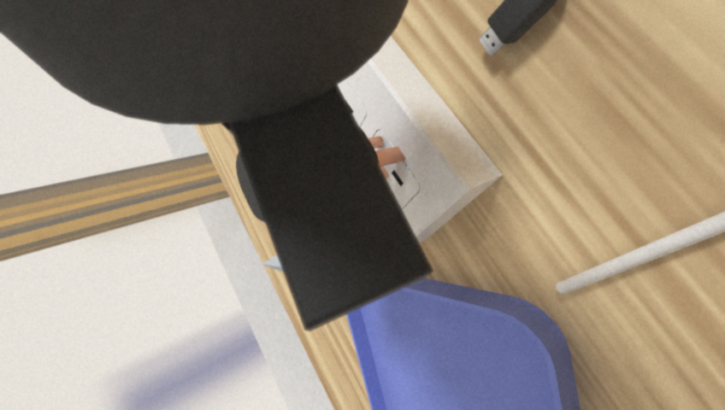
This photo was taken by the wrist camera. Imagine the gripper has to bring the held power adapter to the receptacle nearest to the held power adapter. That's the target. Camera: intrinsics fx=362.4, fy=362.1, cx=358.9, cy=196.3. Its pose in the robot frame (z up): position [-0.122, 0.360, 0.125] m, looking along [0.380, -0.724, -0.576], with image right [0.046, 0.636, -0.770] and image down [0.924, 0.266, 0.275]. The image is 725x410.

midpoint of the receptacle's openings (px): (384, 177)
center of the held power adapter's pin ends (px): (387, 152)
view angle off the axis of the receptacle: 50 degrees
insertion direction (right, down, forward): [0.77, -0.28, 0.58]
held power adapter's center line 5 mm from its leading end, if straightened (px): (378, 155)
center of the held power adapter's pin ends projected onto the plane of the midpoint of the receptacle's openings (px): (388, 152)
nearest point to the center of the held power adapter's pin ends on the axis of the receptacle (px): (383, 177)

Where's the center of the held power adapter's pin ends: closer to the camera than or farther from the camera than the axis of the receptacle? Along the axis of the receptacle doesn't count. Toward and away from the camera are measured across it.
closer

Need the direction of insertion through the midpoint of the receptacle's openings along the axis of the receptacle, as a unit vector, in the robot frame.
[0.00, 0.00, -1.00]

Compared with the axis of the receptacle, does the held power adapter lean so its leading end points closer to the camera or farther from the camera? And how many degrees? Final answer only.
farther, 2 degrees

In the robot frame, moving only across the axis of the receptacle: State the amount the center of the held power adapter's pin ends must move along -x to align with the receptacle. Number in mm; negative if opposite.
-11.8

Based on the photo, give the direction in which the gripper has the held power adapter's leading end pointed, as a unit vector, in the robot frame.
[0.06, -0.02, -1.00]

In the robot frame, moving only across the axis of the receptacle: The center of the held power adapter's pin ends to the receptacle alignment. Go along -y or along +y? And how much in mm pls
-y, 3.0 mm
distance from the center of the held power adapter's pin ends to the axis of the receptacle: 12.2 mm
